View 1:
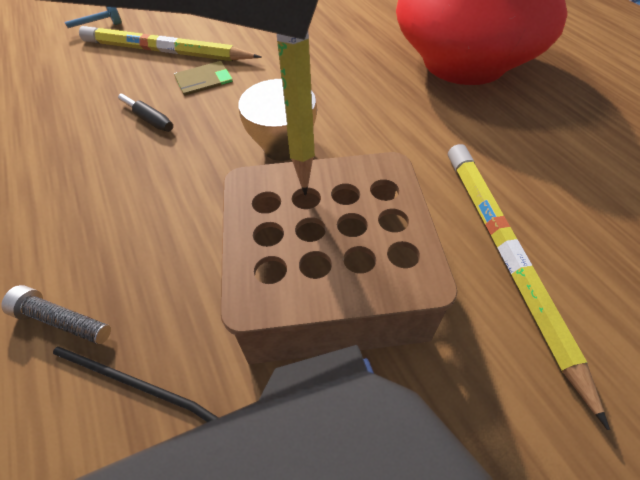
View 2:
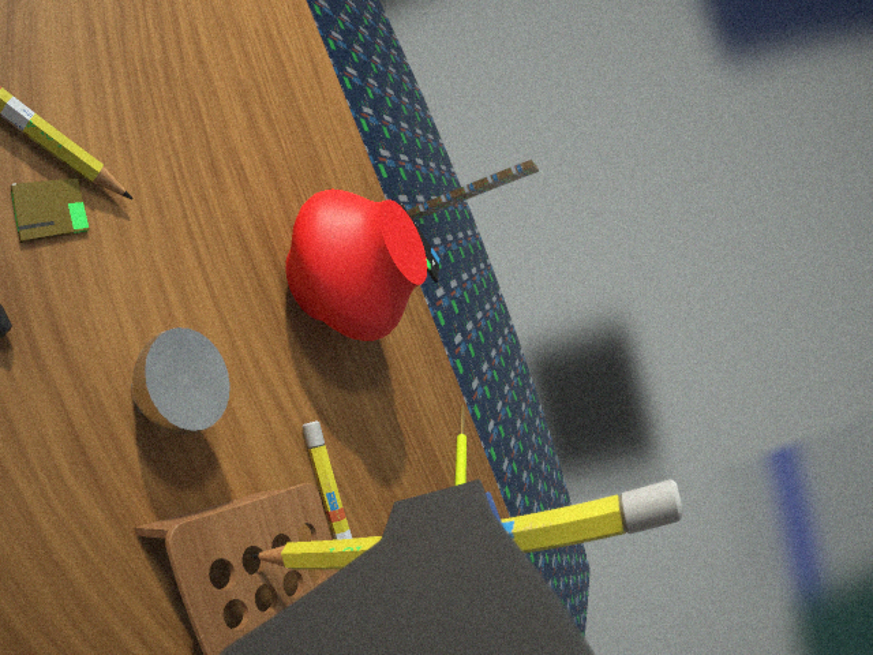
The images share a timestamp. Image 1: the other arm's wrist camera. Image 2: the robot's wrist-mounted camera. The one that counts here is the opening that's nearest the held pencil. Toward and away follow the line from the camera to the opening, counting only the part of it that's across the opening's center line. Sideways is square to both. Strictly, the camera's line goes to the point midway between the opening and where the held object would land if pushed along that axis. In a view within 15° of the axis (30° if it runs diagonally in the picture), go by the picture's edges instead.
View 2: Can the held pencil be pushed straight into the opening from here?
No. Shift the held pencil 1.6 mm toward the bottom of the picture and 0.8 mm away from the viewer. Then slide it straight in.
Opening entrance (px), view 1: (306, 198)
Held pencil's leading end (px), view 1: (305, 194)
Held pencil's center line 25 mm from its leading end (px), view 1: (301, 142)
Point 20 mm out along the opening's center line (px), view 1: (303, 159)
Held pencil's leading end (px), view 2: (252, 556)
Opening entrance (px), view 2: (254, 560)
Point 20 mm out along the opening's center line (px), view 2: (292, 562)
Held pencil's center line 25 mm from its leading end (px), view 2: (300, 556)
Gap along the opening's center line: 0.2 mm
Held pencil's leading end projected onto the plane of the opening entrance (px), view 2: (252, 556)
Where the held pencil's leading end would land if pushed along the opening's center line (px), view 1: (305, 194)
